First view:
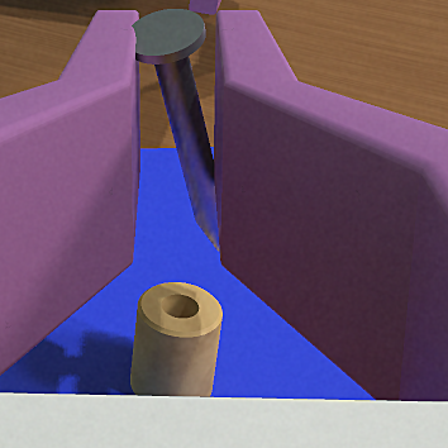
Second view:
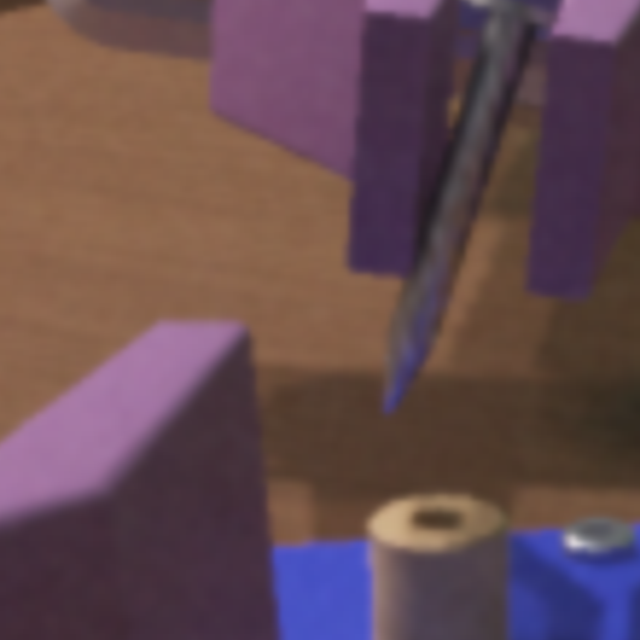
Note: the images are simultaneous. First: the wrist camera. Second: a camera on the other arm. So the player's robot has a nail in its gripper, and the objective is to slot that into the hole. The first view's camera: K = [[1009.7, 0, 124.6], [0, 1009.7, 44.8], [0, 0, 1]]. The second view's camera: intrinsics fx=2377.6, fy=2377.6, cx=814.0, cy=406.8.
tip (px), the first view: (219, 249)
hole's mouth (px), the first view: (180, 306)
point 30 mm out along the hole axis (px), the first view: (208, 66)
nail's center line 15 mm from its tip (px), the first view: (193, 148)
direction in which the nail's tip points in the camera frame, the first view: [0.22, 0.80, 0.55]
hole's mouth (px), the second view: (439, 518)
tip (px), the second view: (387, 412)
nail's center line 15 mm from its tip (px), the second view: (453, 207)
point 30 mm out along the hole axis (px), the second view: (436, 101)
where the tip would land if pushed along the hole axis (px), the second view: (389, 518)
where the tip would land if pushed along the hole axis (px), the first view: (211, 307)
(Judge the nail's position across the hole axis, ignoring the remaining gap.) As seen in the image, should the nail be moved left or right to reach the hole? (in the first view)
Left
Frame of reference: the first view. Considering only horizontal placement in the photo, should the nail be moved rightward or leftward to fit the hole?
It should be moved leftward.
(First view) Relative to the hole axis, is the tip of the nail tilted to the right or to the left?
right
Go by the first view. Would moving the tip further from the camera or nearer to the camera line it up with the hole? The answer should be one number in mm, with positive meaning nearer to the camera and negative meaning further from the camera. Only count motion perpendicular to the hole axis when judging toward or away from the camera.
0.6
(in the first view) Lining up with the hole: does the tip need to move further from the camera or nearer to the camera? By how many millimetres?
0.6 mm nearer
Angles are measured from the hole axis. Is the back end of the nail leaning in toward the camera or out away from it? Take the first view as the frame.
toward
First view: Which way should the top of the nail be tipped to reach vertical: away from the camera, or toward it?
away
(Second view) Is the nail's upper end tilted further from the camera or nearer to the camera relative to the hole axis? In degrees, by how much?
10° further
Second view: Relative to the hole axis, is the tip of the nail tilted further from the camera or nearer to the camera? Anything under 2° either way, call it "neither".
nearer
